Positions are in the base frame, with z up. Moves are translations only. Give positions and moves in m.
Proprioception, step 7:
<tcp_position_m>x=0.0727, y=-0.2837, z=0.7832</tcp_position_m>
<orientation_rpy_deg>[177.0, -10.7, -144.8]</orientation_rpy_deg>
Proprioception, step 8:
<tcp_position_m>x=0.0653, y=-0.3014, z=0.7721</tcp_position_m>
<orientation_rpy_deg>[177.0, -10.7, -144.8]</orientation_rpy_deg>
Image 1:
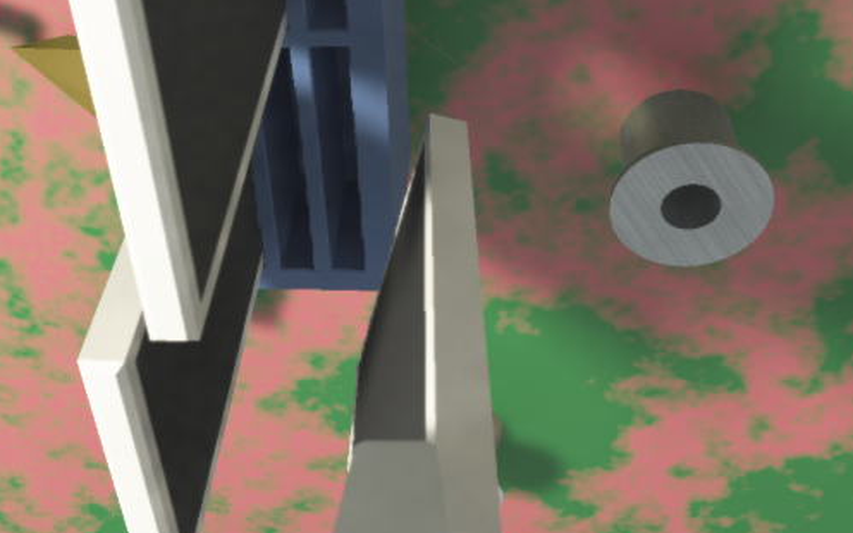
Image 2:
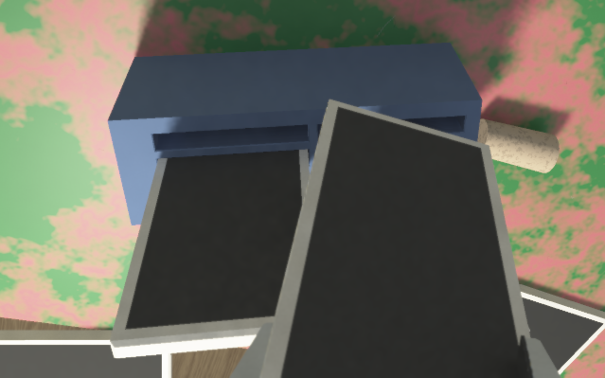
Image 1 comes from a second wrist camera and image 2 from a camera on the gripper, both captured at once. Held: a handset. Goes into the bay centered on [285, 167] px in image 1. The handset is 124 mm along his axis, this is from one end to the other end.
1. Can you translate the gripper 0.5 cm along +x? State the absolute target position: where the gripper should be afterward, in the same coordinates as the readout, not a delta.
x=0.0703, y=-0.3014, z=0.7721
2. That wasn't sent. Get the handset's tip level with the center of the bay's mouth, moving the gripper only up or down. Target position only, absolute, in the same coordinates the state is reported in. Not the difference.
x=0.0653, y=-0.3014, z=0.7463
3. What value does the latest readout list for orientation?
[177.0, -10.7, -144.8]
